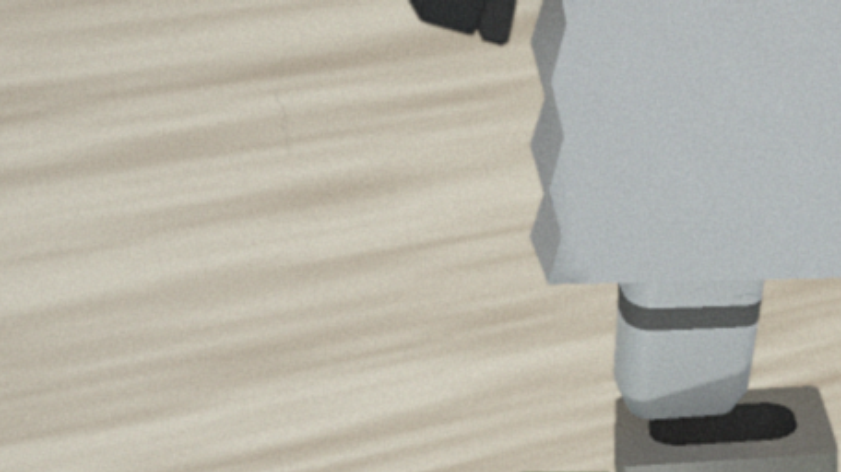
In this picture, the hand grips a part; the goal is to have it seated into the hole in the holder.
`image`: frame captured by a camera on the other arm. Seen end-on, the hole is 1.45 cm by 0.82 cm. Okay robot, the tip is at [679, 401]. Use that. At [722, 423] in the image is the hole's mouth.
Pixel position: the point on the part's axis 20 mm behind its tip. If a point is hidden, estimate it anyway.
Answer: [699, 211]

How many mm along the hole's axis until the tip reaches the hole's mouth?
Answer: 1.7 mm

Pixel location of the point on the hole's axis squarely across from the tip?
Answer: [722, 408]

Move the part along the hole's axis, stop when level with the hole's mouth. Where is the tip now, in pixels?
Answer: [680, 415]

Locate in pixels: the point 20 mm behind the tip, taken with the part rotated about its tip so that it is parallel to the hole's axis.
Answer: [665, 198]

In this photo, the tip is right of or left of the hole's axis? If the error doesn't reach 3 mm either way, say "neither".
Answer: left

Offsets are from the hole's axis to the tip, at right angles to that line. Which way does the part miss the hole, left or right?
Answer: left

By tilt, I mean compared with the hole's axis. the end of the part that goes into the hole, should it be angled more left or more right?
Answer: right

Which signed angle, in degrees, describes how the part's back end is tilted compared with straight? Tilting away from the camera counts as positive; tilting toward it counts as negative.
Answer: -7°

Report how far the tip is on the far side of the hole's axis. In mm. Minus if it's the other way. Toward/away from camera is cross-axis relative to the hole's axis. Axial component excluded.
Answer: 2.0

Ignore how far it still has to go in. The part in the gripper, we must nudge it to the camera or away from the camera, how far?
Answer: To the camera, 2.0 mm.

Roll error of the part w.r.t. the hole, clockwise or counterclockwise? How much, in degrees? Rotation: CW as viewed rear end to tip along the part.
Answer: 13° counterclockwise

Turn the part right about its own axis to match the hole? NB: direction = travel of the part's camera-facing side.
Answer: no
